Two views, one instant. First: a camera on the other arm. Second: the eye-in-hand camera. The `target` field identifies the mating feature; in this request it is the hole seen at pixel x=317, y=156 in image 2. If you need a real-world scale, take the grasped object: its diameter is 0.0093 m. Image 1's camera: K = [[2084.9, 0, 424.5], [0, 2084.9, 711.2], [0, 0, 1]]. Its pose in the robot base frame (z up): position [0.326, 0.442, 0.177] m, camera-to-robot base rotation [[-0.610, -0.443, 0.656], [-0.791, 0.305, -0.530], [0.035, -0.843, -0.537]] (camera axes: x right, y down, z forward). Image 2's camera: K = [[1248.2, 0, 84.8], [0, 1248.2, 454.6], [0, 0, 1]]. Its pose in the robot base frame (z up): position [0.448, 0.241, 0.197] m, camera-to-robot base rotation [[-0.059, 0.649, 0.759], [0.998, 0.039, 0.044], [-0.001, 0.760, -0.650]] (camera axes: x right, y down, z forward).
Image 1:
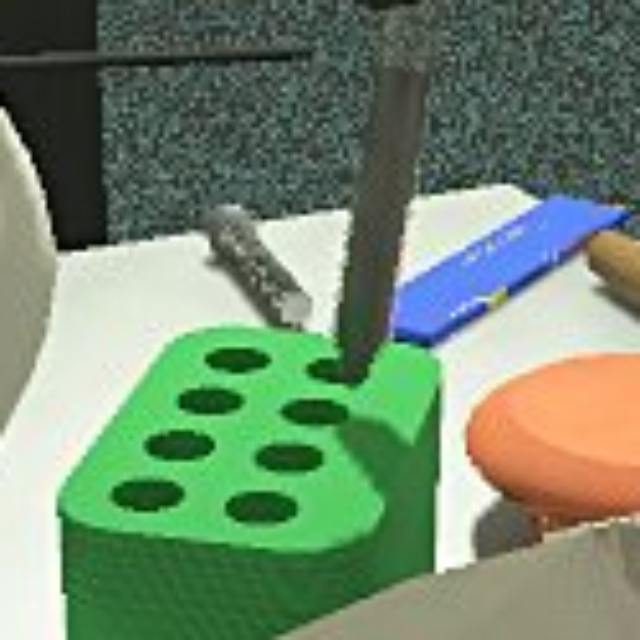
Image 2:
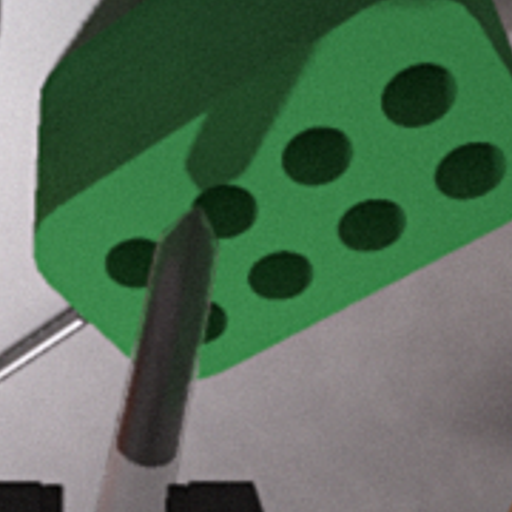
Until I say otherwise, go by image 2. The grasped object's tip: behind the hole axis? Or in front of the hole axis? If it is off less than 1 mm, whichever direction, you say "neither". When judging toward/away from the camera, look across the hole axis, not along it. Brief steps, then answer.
Image 2: tip at [196, 211], hole at [317, 156]
Image 1: tip at [351, 389], hole at [289, 457]
Let g be the gap along the axis, d the offset away from image 2's camera, and s the offset to the right in image 2
s ≈ -19.0 mm
In image 2 it looks 3.7 mm out along the axis: 0.61 g + 0.79 d + 0.06 s = 3.7
In image 1 it looks 10.5 mm out along the axis: 0.9 g + 0.28 d - 0.33 s = 10.5
Solving: g = 3.7 mm, d = 3.3 mm
So: Behind

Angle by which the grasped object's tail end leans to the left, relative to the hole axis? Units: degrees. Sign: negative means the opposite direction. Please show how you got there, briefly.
Tip at [196, 211]
50 mm back along its center line: [143, 458]
If it were straight, that would be at [218, 462]
The difference has a component of 73.0 px to the left
At about 7.9 px/mm, that's 73.0 / 7.9 = 9.2 mm
Its tail end leans asin(9.2 / 50) = 11° that way, so its tip points to the right
So: 11
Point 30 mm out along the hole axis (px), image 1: [289, 264]
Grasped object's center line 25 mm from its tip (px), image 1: [377, 229]
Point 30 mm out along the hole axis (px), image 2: [344, 292]
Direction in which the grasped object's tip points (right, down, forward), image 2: [0.19, -0.75, 0.63]
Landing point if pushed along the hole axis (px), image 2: [194, 196]
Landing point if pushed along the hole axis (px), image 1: [350, 411]

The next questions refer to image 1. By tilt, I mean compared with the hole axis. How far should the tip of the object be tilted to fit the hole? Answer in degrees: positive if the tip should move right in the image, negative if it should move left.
+8°
